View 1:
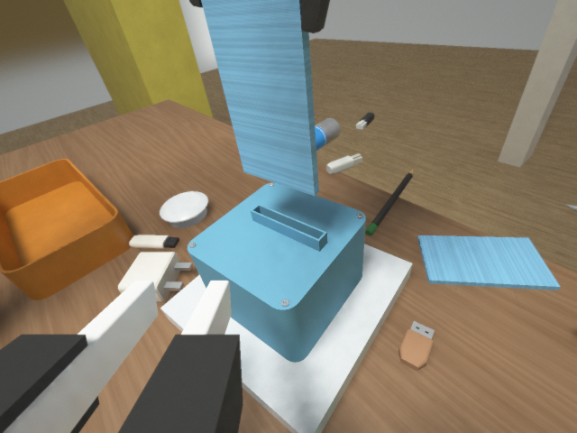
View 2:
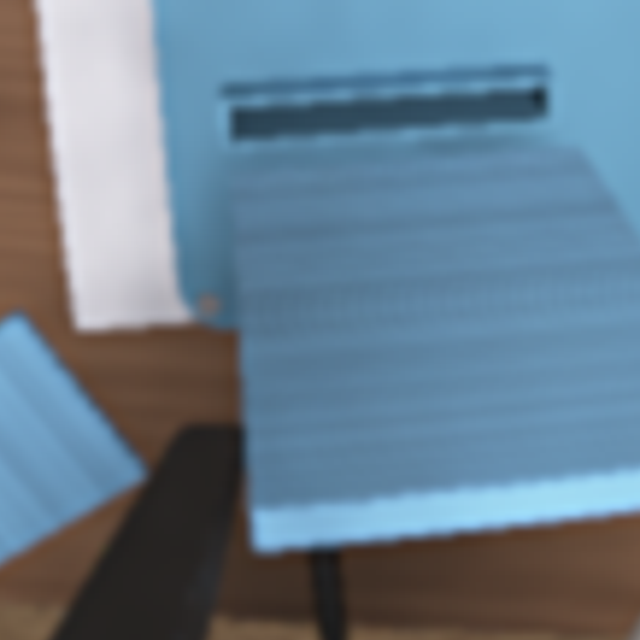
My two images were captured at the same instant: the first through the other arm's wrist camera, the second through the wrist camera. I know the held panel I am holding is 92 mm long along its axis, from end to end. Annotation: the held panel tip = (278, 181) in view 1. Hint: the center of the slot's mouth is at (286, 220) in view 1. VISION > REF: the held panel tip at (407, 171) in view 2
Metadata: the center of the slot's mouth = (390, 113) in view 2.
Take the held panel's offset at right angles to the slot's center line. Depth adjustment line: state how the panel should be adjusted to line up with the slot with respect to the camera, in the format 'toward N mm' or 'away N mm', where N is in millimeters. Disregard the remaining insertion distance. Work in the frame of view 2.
away 1.5 mm
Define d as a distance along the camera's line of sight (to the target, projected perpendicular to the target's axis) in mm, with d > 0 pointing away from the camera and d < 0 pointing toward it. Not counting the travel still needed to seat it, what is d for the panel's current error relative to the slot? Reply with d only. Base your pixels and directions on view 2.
-1.5
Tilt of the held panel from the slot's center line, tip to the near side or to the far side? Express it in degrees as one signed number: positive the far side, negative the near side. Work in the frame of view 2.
0
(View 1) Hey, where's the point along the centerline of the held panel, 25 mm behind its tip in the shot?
(272, 141)
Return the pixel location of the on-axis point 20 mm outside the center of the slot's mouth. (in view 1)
(281, 195)
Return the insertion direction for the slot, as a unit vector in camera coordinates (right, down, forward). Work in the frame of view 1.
[0.12, 0.77, 0.63]
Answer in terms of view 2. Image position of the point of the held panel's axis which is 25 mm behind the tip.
(430, 237)
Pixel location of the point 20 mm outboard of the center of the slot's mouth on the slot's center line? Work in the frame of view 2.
(404, 154)
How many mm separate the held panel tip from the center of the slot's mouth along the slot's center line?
31.4 mm
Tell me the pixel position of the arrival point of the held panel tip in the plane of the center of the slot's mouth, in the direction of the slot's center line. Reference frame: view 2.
(385, 106)
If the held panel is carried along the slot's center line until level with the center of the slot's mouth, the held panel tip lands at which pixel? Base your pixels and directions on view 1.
(285, 222)
